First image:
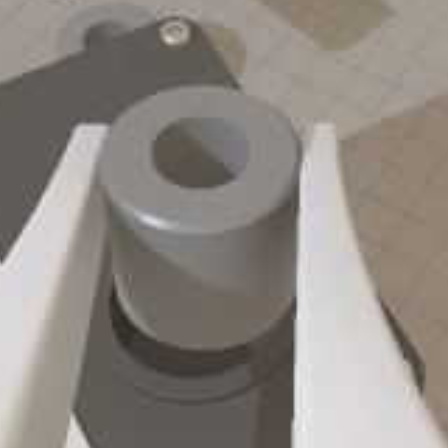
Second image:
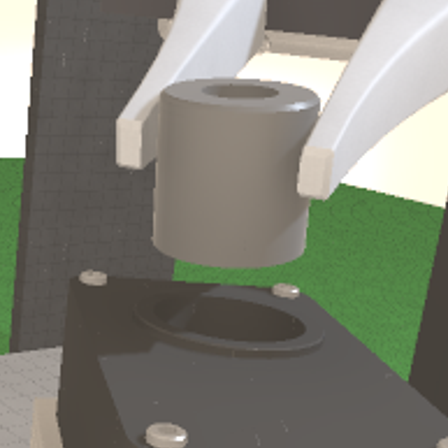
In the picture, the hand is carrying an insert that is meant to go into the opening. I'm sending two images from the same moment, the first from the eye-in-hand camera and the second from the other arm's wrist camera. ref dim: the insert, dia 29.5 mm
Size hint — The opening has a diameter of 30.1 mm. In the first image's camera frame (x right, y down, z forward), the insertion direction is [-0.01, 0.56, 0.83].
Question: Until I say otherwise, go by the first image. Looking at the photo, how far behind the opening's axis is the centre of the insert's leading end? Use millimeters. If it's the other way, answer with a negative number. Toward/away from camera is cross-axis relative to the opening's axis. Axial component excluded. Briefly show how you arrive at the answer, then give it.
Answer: The first image: bottom at (207, 274), opening at (196, 299)
The second image: bottom at (227, 242), opening at (228, 317)
Let g be the gap along the axis, d the offset away from the first image's camera, and s the offset to the right in the first image
s ≈ 2.5 mm
In the first image it looks 3.7 mm out along the axis: 0.5 g + 0.87 d - 0.01 s = 3.7
In the second image it looks 14.5 mm out along the axis: 0.96 g - 0.27 d + 0.01 s = 14.5
Solving: g = 14.0 mm, d = -3.8 mm
=> -3.8
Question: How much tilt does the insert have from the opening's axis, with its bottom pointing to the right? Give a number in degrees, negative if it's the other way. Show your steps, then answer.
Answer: Bottom at (207, 274)
20 mm back along its center line: (203, 193)
If it were straight, that would be at (197, 207)
The difference has a component of 7.8 px to the right
At about 6.7 px/mm, that's 7.8 / 6.7 = 1.2 mm
Its top leans asin(1.2 / 20) = 3° that way, so its bottom points to the left
=> -3
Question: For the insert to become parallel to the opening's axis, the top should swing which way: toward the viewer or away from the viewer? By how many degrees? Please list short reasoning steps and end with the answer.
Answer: Bottom at (207, 274)
20 mm back along its center line: (203, 193)
If it were straight, that would be at (197, 207)
The difference has a component of 12.8 px away from the viewer
At about 5.51 px/mm, that's 12.8 / 5.51 = 2.3 mm
Its top leans asin(2.3 / 20) = 7° that way, so its bottom points toward the viewer
=> 7 deg toward
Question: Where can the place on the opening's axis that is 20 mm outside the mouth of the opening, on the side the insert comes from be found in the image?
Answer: (186, 238)
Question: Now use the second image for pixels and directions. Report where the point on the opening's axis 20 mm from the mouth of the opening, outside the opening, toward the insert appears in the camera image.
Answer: (243, 217)
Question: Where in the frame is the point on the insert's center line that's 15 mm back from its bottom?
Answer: (233, 167)
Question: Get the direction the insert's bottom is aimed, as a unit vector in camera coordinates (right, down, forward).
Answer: [-0.01, 0.91, 0.42]
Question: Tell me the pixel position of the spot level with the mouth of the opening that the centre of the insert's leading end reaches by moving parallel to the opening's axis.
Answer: (217, 310)
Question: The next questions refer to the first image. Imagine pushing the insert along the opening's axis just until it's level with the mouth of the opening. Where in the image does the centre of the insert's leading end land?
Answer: (213, 316)
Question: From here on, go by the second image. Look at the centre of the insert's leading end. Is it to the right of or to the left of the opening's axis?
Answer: Left
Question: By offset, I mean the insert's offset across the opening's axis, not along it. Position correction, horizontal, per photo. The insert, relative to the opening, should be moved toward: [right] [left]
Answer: Right
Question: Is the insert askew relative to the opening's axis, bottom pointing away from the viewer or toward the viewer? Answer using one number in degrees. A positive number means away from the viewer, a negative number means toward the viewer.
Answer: 7
